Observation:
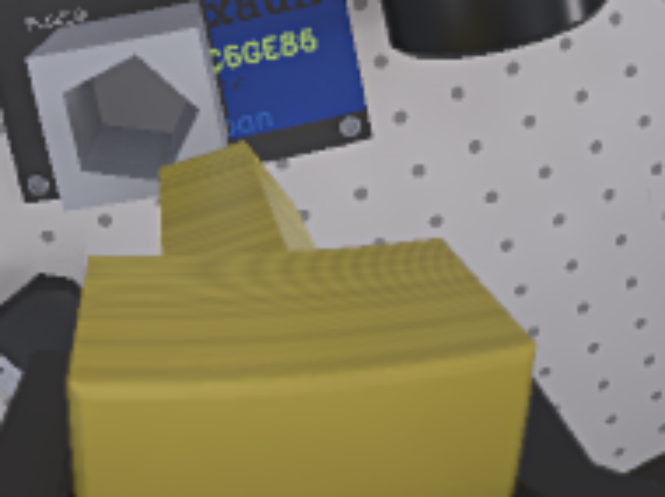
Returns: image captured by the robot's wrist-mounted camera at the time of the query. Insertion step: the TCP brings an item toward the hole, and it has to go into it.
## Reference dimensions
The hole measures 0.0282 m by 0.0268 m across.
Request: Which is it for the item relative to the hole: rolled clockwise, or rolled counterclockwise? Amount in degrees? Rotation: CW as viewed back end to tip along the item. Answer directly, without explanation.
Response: Clockwise, 12 degrees
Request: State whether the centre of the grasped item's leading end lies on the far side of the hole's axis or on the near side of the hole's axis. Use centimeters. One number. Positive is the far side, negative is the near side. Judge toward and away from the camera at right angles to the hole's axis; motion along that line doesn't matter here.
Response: 1.2
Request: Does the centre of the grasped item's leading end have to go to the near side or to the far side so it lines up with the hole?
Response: Near side
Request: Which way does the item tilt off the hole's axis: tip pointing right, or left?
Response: Left
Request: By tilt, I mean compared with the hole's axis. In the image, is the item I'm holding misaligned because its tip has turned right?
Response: No
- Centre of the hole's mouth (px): (128, 123)
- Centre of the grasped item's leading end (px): (220, 207)
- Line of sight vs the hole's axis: 16 degrees
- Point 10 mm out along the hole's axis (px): (124, 136)
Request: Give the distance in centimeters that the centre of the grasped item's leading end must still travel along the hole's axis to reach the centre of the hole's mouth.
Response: Unclear from this far: about 0.5 to 2.4 cm. A closer look would help.
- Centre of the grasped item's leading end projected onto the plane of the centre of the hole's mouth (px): (219, 189)
